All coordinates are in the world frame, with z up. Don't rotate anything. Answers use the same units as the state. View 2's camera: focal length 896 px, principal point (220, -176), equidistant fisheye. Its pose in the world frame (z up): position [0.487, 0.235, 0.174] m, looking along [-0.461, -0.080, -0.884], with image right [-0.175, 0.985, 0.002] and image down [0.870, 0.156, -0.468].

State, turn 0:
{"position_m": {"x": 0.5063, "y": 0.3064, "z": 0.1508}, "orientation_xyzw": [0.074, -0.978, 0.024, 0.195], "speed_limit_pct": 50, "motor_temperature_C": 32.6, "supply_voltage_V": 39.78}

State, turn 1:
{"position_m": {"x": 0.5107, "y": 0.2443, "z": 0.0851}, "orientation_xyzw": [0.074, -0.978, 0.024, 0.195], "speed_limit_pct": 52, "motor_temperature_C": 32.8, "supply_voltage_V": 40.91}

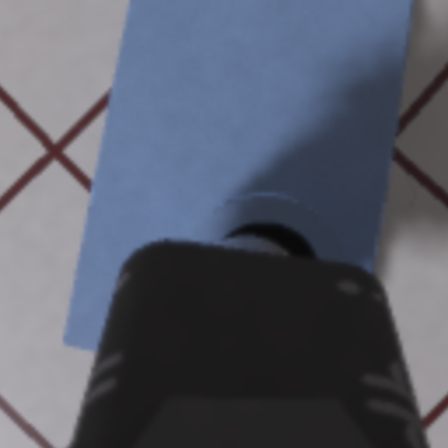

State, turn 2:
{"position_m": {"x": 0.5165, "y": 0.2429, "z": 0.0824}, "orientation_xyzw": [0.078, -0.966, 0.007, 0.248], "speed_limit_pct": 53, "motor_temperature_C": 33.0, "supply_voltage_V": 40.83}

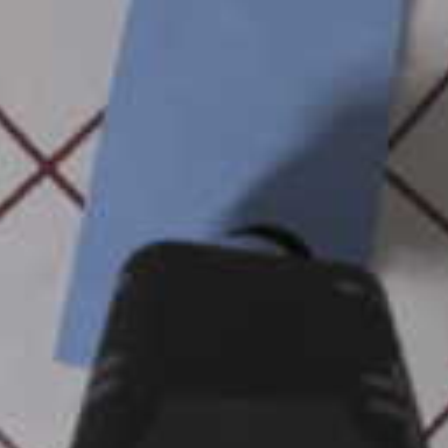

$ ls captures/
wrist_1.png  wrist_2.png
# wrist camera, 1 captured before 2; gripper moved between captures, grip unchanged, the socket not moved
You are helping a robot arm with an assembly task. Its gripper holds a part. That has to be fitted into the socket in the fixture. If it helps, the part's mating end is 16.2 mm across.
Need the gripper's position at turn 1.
{"x": 0.5107, "y": 0.2443, "z": 0.0851}
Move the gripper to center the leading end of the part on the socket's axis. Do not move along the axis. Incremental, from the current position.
{"x": -0.0004, "y": 0.0028, "z": 0.0000}
